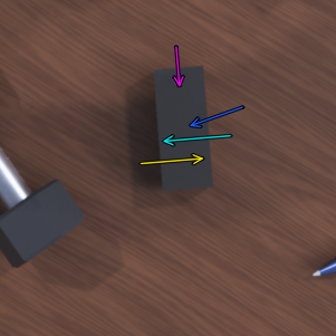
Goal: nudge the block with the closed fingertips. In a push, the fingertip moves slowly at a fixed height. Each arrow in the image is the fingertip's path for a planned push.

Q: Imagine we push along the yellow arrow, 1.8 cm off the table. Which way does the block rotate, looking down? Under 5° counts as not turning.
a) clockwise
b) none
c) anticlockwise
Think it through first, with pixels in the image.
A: The push goes from (140, 163) to (202, 158).
In the image, it goes mostly right.
The center of mass is at (182, 128).
The push's line passes below the center of mass.
Pushing right, below the center of mass, turns it counterclockwise.
Answer: c
